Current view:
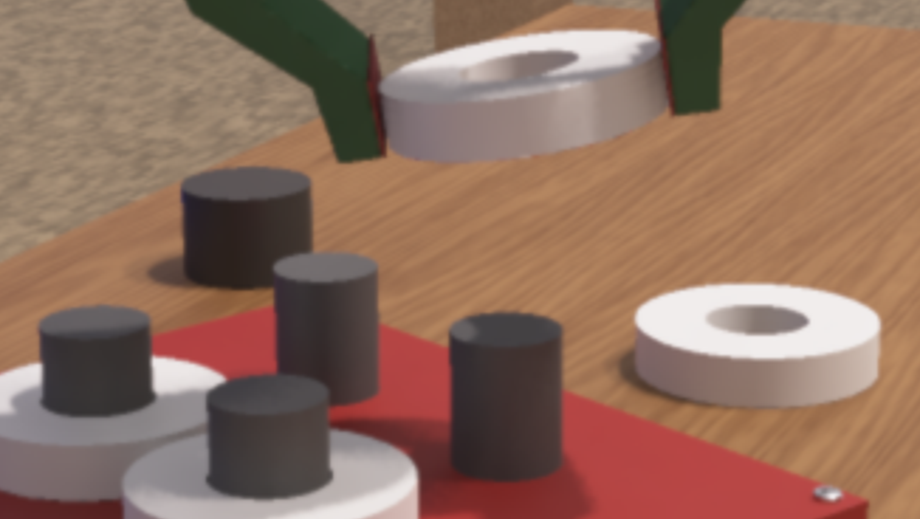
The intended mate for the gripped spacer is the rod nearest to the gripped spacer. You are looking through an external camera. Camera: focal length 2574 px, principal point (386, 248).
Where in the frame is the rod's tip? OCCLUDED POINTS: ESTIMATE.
(506, 328)
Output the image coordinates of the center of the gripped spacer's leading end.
(528, 123)
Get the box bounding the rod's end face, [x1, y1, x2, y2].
[449, 311, 562, 346]
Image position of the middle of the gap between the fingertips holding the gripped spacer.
(526, 113)
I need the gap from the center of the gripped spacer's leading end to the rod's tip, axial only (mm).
41.2 mm
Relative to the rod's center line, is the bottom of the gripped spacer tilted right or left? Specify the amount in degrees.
right, 8°
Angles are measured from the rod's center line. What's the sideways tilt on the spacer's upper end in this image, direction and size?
Left, 8°
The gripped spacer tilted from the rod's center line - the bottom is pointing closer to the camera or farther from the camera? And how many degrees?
0°
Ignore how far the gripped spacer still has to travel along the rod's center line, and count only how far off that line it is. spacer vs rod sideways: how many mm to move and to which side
4.3 mm, left
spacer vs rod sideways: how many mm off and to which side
4.3 mm, right
